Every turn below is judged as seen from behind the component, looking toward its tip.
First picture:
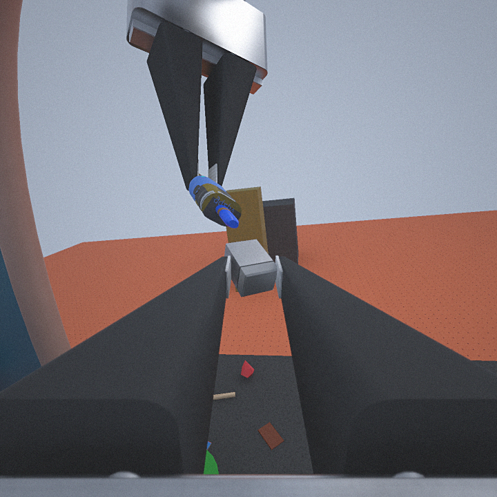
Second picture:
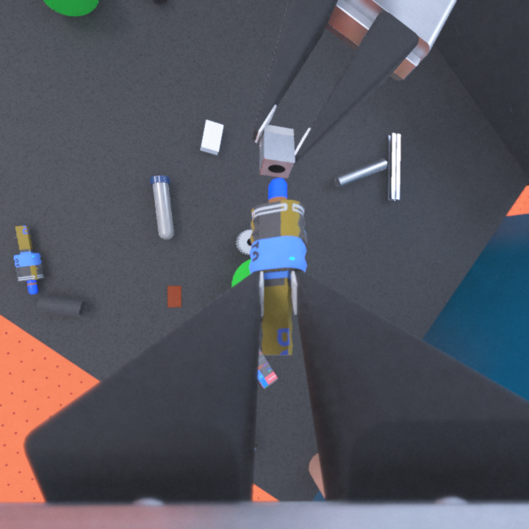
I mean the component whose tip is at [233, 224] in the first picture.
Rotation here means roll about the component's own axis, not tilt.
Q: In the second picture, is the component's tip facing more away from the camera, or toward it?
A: away
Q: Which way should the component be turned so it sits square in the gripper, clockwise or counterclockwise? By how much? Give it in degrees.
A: 20° clockwise
